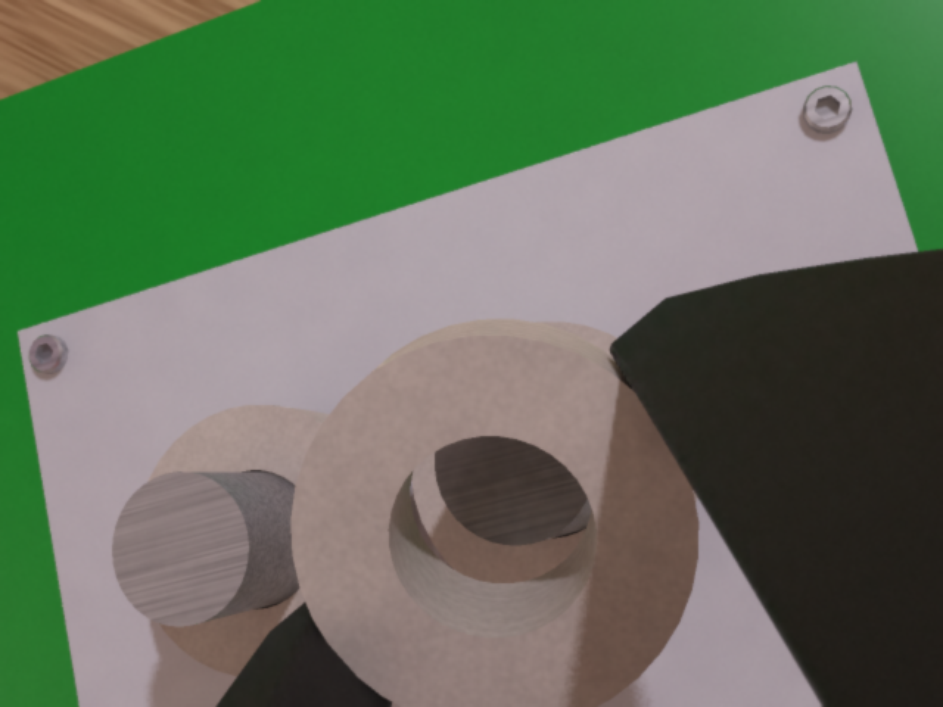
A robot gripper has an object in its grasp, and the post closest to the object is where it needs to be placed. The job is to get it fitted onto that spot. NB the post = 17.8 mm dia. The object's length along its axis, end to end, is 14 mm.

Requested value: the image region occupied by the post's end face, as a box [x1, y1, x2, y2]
[435, 380, 594, 545]

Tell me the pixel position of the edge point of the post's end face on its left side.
(434, 462)

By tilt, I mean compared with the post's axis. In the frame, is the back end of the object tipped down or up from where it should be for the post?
down

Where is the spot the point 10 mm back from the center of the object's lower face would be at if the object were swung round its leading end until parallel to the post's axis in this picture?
(475, 497)

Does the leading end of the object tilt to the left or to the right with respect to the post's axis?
Left

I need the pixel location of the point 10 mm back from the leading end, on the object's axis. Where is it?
(494, 525)

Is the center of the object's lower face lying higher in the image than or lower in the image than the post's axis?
Lower

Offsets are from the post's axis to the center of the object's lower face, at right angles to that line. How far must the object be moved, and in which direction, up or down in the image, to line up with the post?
3.5 mm up

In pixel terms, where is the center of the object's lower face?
(500, 496)

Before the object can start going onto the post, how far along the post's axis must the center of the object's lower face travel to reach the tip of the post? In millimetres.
Hard to tell from nearly end-on: about 3 to 16 mm. A side view would help.

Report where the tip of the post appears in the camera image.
(513, 462)

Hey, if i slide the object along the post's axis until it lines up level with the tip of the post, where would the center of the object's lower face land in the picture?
(517, 494)
